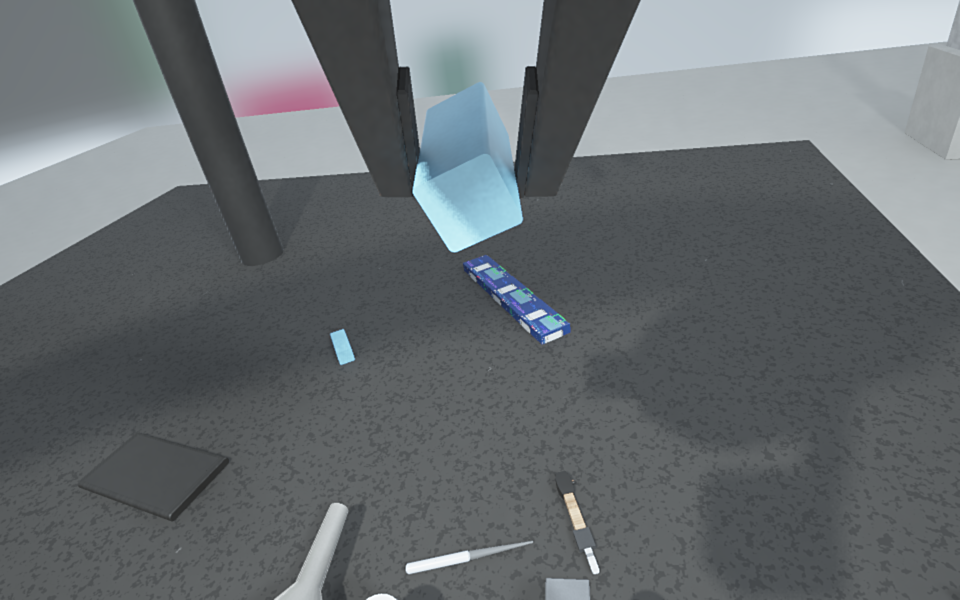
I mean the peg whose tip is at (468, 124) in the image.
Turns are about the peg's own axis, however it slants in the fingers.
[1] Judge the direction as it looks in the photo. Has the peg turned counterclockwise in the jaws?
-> Yes
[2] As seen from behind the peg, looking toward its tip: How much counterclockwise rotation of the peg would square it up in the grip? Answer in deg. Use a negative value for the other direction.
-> -27.0
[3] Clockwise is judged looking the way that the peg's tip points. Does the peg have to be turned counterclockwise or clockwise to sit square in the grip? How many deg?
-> Clockwise, 27.0°
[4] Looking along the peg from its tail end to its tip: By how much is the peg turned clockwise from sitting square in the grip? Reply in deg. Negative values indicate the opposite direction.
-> -27.0
